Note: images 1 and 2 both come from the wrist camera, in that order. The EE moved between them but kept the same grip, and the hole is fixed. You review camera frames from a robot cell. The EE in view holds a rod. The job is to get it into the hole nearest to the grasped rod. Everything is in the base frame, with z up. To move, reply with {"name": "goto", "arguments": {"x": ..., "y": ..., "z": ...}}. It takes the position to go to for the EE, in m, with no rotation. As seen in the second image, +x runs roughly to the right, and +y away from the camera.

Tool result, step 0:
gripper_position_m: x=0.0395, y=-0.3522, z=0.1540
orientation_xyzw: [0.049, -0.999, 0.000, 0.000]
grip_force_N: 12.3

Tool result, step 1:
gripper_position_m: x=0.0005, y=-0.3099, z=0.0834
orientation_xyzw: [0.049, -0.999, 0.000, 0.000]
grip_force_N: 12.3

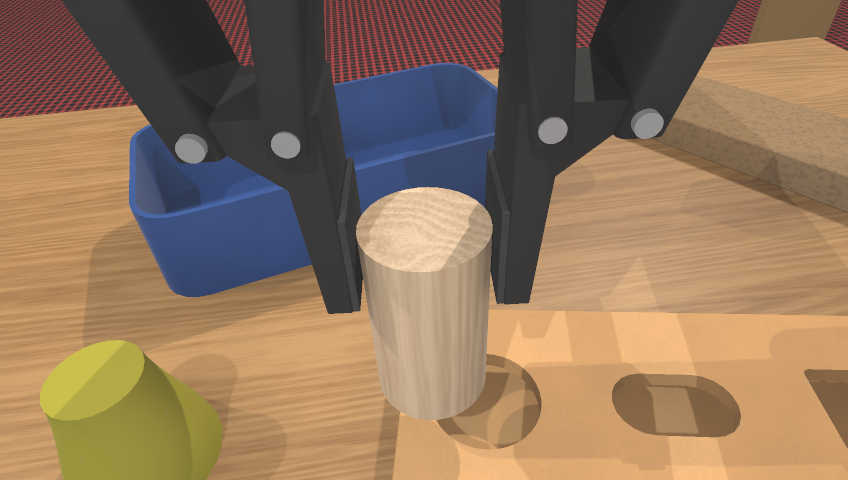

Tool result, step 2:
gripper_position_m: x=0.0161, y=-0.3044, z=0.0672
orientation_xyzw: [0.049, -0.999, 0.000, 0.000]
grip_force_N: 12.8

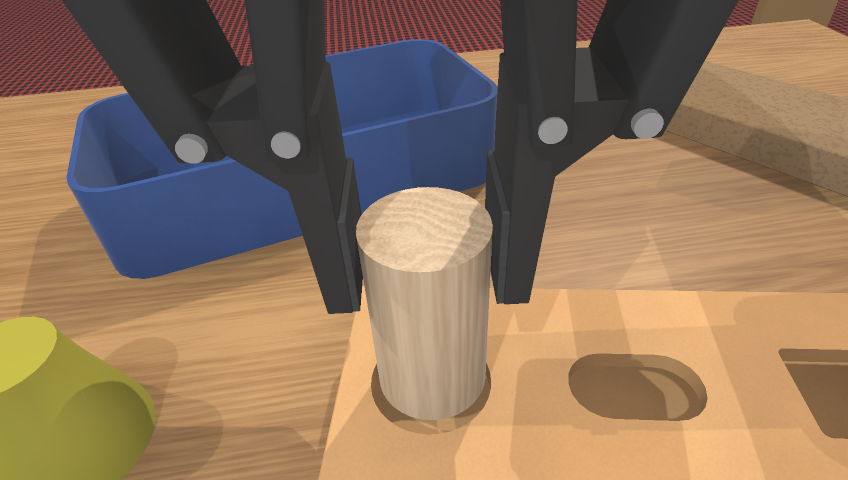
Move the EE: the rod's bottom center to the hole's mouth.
{"name": "goto", "arguments": {"x": 0.0156, "y": -0.3045, "z": 0.0643}}

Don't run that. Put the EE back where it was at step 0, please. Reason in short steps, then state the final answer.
Now at x=0.0161, y=-0.3044, z=0.0672
Move by x=0.0234, y=-0.0478, z=0.0868
x: 0.0161 + 0.0234 = 0.0395
y: -0.3044 - 0.0478 = -0.3522
z: 0.0672 + 0.0868 = 0.1540
Answer: {"name": "goto", "arguments": {"x": 0.0395, "y": -0.3522, "z": 0.1540}}
